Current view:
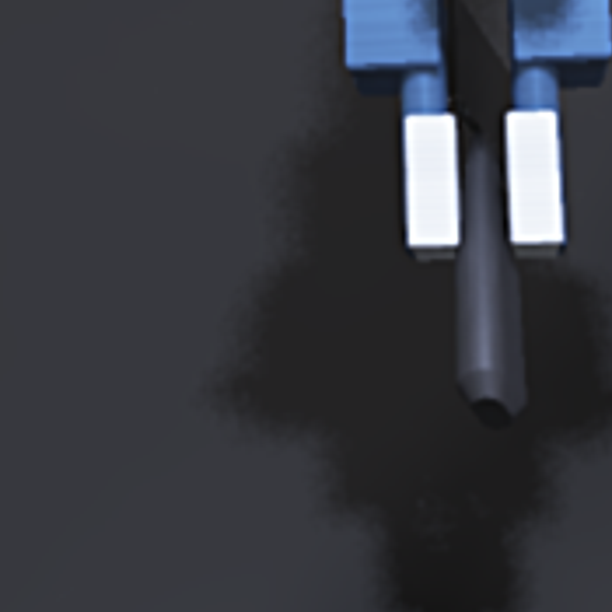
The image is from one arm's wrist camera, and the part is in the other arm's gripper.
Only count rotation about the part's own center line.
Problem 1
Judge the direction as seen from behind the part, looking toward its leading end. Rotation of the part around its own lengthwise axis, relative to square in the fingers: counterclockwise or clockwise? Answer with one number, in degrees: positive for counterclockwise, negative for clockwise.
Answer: -25
